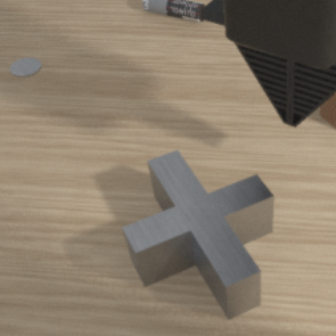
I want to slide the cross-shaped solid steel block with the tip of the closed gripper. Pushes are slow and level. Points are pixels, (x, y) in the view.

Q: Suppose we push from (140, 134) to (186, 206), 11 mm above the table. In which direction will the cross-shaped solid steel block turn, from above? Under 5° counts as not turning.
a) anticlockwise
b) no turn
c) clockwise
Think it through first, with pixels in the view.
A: In the view, it goes mostly down.
The center of mass is at (201, 230). Projected to the push's height, it's at (202, 234).
The push's line passes through the center of mass.
Pushing down, through the center of mass, slides it with almost no turn.
Answer: b
